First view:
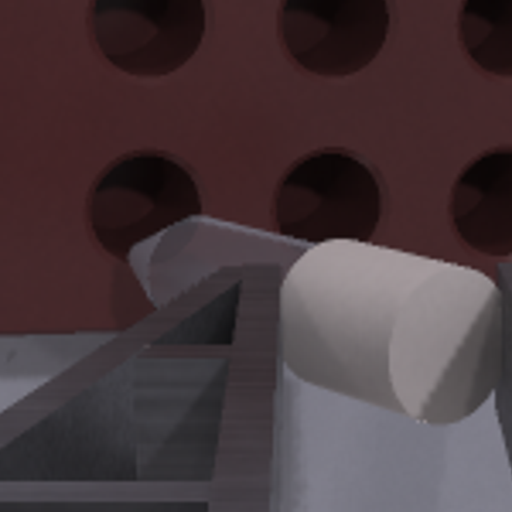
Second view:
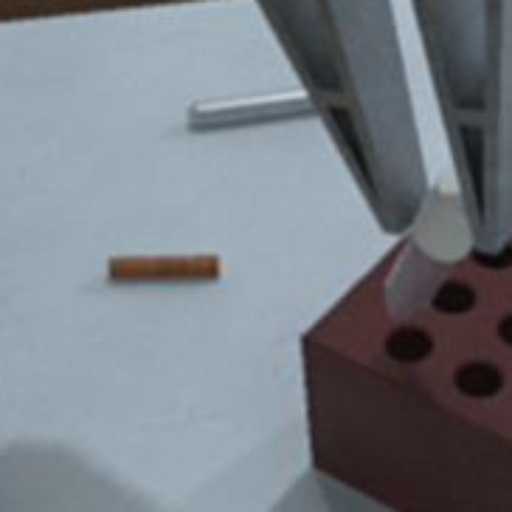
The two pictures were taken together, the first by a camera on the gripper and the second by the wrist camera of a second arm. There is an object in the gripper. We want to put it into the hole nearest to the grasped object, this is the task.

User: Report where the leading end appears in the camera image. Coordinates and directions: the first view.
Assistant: (140, 256)

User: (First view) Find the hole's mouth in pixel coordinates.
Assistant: (147, 212)

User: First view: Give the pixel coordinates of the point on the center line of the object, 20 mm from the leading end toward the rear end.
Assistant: (272, 294)

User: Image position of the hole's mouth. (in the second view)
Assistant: (408, 342)

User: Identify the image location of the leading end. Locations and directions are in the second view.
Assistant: (393, 315)

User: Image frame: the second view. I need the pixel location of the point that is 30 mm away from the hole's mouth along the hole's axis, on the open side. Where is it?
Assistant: (409, 233)

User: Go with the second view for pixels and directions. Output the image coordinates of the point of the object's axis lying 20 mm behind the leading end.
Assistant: (426, 260)

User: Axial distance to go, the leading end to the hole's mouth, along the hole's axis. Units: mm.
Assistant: 8 mm

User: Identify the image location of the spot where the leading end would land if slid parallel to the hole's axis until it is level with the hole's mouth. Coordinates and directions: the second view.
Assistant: (393, 344)

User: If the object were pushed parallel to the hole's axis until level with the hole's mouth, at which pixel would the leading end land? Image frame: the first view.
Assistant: (123, 237)

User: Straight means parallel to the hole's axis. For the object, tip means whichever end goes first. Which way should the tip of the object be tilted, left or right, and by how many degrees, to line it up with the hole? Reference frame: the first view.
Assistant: Right, 22 degrees

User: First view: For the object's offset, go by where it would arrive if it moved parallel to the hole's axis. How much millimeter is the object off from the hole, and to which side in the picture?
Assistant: 2 mm to the left

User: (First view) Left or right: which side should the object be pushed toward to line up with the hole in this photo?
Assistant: right

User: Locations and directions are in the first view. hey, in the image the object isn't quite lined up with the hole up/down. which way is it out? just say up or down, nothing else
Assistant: down

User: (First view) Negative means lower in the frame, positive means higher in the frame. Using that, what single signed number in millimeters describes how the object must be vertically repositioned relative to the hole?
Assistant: +2 mm

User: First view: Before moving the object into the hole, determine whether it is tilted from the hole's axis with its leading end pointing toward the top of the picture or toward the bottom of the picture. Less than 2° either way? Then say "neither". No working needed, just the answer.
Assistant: neither

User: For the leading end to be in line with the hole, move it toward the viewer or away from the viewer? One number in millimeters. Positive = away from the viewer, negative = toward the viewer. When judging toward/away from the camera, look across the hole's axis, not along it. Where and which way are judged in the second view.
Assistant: 1

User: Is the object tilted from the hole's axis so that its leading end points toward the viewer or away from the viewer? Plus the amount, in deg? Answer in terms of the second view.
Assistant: 11° away
